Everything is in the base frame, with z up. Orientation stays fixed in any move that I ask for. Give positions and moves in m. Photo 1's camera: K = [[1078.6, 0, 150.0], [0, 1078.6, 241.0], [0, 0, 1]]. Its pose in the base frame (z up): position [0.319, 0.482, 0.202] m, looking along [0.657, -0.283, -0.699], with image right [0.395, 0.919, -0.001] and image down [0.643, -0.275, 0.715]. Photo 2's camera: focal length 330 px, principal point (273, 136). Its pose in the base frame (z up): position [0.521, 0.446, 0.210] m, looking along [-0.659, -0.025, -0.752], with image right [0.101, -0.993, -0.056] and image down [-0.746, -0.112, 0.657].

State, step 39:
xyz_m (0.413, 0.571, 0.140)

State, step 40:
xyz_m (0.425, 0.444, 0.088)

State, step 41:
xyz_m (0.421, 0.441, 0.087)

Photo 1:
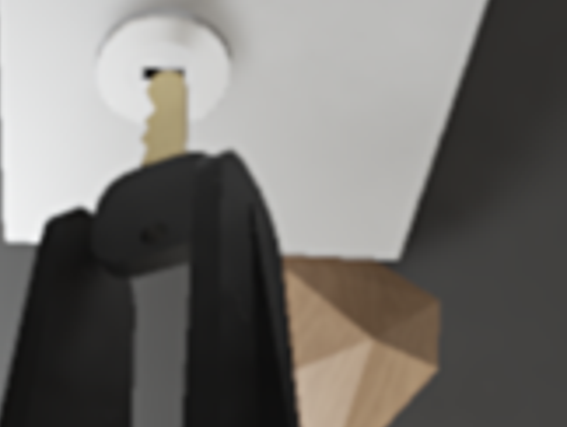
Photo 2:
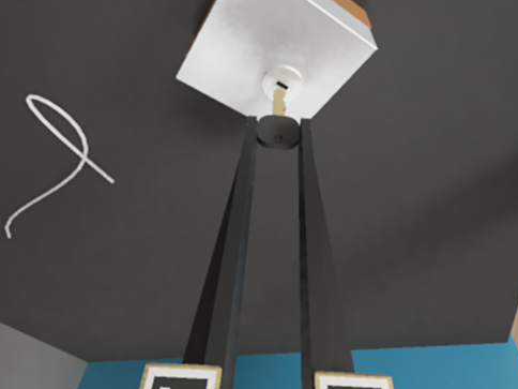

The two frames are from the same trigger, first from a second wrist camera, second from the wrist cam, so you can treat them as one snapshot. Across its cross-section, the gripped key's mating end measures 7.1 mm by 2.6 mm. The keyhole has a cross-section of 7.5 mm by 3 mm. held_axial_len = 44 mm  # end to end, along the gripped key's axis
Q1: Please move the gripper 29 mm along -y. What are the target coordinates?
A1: (0.421, 0.412, 0.087)

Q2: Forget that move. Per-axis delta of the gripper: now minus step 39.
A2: (0.008, -0.130, -0.053)

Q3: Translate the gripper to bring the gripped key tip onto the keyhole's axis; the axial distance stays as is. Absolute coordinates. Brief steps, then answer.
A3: Now at (0.421, 0.441, 0.087)
Move by (0.001, -0.001, 0.000)
x: 0.421 + 0.001 = 0.422
y: 0.441 - 0.001 = 0.440
z: 0.087 + 0.000 = 0.087
Answer: (0.422, 0.440, 0.087)
